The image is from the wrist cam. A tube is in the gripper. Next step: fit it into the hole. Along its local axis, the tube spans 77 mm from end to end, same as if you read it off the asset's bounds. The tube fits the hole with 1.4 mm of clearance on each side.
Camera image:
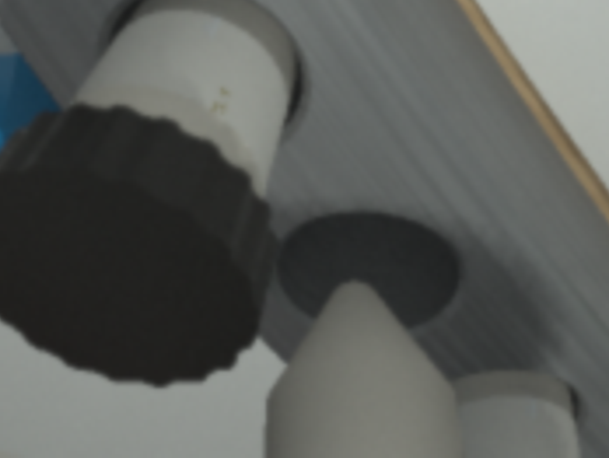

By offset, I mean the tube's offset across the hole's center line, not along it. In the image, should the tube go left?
No
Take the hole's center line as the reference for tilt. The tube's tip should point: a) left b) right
b
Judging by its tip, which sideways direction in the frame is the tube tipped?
Left
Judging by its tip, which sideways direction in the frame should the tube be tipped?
Right
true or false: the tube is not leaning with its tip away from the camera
true
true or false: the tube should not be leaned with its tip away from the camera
false
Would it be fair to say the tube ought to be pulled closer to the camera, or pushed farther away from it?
pulled
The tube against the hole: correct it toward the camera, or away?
toward the camera
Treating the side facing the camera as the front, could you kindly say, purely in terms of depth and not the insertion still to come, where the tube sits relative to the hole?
Behind it
